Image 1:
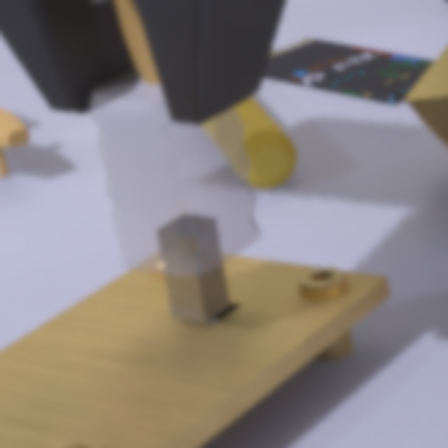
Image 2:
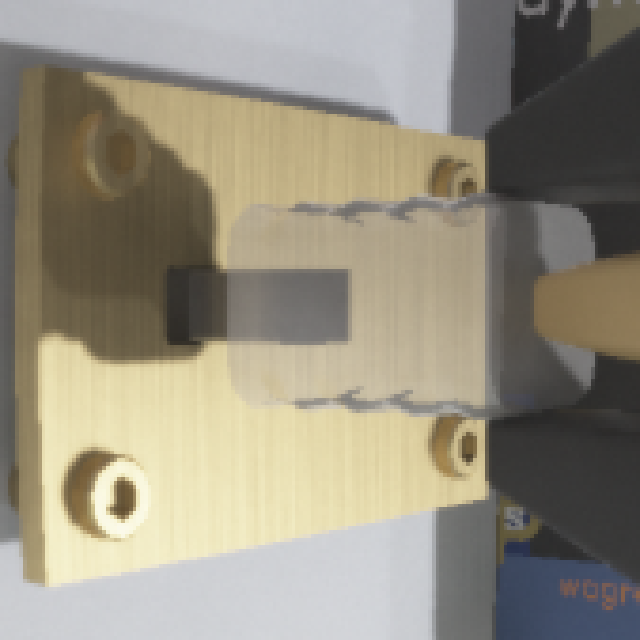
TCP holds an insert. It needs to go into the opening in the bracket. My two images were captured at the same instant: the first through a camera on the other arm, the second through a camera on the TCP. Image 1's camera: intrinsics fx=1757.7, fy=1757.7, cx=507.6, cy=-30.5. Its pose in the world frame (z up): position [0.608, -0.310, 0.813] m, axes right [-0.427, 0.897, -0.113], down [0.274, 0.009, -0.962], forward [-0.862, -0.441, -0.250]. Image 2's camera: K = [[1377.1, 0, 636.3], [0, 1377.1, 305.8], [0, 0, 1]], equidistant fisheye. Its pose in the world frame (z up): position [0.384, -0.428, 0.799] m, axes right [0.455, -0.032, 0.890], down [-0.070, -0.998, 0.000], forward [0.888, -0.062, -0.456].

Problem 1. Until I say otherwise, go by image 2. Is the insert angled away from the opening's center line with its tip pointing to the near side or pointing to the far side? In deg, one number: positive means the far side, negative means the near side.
0
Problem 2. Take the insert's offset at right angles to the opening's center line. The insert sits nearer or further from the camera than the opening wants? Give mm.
Further, 1 mm.
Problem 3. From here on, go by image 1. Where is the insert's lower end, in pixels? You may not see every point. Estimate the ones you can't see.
(201, 311)
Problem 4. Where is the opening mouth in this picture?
(210, 311)
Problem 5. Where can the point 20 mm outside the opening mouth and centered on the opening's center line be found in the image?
(183, 152)
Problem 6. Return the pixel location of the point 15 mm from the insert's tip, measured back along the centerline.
(180, 192)
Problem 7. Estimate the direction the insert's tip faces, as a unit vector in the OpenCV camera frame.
[0.11, 0.96, 0.25]
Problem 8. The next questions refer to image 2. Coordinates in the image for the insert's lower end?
(212, 306)
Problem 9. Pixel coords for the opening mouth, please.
(192, 305)
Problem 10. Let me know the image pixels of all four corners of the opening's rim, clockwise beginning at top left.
(165, 265), (219, 267), (219, 343), (165, 344)
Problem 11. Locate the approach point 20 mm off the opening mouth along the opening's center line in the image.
(411, 305)
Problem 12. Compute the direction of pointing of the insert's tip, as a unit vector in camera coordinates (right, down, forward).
[-0.89, 0.00, 0.46]
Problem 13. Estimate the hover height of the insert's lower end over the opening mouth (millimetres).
1
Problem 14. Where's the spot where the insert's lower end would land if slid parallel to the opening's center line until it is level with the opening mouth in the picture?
(206, 306)
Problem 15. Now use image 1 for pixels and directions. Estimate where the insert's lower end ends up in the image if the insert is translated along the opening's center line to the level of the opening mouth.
(202, 316)
